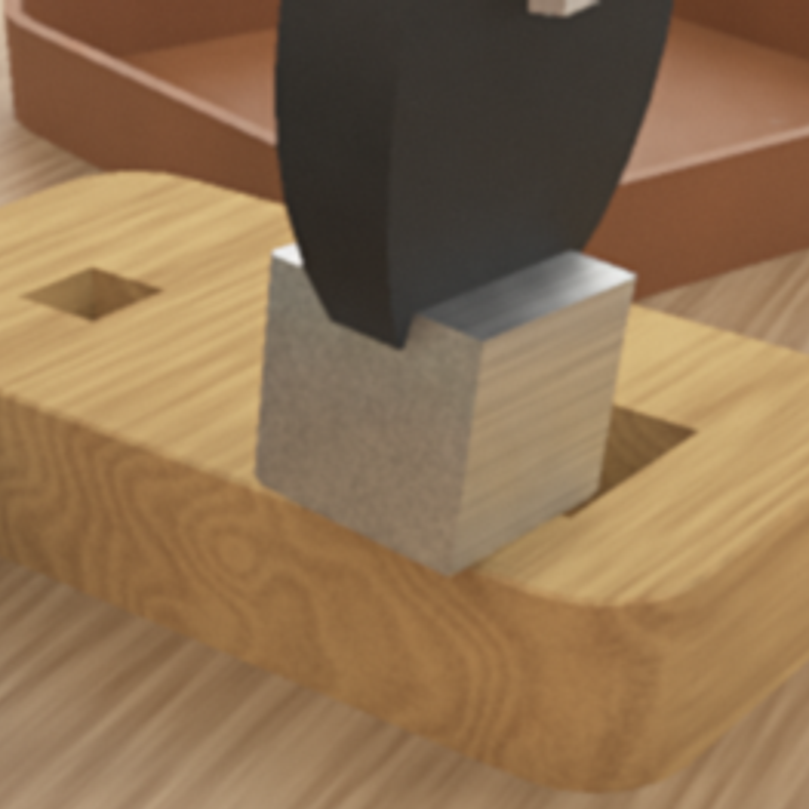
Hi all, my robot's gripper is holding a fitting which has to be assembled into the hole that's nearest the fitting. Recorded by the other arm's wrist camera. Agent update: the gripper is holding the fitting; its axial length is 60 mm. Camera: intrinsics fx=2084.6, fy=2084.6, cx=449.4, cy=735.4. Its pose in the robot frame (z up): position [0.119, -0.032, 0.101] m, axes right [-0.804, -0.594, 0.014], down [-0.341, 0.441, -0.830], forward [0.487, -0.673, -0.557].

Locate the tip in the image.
(426,493)
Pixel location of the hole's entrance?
(536,439)
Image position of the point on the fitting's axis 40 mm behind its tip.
(488,10)
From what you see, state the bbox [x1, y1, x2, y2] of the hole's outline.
[369, 370, 700, 518]
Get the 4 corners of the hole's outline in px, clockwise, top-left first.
(369,448), (508,370), (700,431), (569,518)
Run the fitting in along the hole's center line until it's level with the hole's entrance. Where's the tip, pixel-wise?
(426,509)
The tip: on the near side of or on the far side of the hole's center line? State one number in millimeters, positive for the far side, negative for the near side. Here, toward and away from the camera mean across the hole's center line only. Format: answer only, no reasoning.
-14.0
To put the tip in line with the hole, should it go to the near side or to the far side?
Far side
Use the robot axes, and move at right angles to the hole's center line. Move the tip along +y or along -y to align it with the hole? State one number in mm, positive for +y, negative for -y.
-16.9
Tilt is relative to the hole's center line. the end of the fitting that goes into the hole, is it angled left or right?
left
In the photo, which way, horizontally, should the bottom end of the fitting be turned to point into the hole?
Right
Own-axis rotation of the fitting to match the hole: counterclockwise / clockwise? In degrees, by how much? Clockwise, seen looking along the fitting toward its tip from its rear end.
Counterclockwise, 1°
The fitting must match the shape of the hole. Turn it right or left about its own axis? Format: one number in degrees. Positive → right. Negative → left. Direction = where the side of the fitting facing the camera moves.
+1
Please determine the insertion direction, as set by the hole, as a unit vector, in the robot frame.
[0.00, 0.00, -1.00]
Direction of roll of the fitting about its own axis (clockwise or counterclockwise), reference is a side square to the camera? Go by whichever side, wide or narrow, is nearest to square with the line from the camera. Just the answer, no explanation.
Clockwise
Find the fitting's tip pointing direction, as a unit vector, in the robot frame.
[0.09, 0.06, -0.99]
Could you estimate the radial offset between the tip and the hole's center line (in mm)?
16.9 mm
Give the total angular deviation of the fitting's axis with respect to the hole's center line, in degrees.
6°
